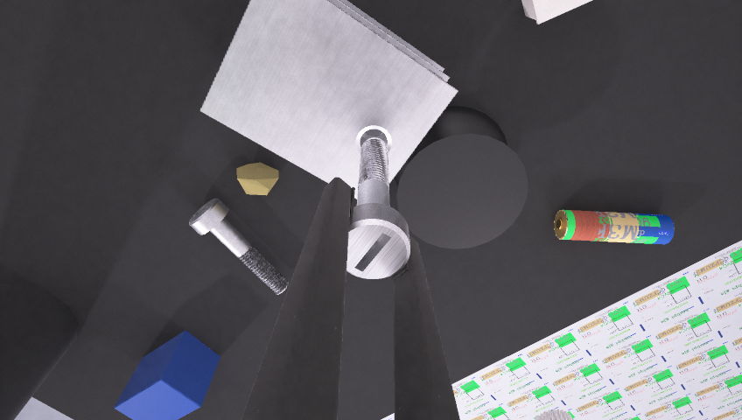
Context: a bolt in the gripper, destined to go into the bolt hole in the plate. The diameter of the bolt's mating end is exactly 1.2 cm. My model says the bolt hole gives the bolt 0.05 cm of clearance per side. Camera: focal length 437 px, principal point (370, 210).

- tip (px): (374, 149)
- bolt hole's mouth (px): (373, 142)
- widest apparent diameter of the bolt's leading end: 26 px
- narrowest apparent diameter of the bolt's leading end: 24 px
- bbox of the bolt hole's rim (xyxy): [360, 129, 387, 155]
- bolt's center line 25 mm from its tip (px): (373, 176)
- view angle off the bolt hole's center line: 21.3°
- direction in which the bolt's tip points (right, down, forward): [0.01, -0.54, 0.84]
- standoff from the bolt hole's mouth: 12.5 mm
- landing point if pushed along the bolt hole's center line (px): (374, 139)
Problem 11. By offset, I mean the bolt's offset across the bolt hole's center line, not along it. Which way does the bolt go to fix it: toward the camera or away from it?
Away from the camera, 1.8 mm.
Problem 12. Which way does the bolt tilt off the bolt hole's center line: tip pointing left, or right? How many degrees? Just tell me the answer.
0.5° right
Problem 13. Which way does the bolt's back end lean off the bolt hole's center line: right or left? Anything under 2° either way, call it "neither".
neither
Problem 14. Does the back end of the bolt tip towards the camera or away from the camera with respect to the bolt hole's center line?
away
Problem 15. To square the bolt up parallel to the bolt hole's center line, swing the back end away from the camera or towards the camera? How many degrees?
2.3° towards
